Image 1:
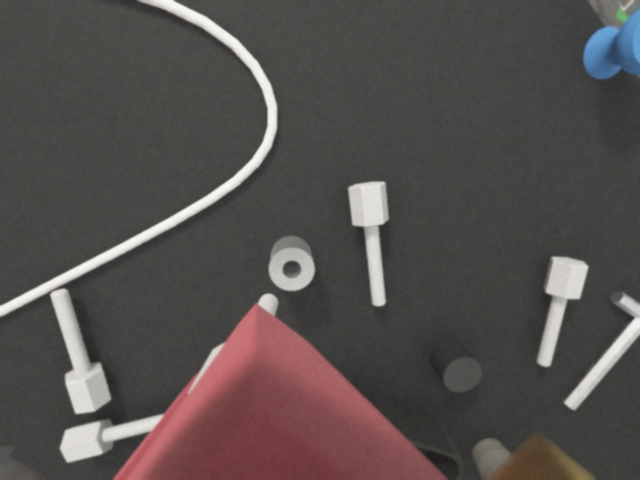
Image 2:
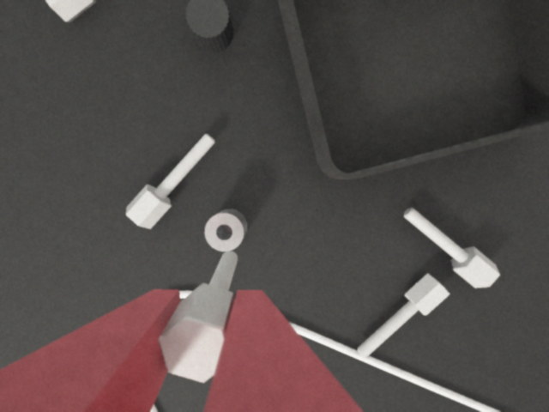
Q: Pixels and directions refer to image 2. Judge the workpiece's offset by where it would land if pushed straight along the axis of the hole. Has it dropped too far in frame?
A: Yes
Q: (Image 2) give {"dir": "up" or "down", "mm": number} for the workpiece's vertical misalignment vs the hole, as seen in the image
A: {"dir": "down", "mm": 5.8}
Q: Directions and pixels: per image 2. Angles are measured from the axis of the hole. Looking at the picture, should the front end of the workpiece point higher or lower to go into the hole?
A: lower
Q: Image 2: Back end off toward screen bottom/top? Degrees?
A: Toward screen bottom, 6°
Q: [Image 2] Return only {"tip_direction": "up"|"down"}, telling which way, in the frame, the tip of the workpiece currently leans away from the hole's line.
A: {"tip_direction": "up"}
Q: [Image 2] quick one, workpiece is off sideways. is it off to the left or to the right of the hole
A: to the right
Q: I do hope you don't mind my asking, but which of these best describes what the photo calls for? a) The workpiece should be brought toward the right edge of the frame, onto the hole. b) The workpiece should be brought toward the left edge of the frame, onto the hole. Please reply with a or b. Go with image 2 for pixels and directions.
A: b
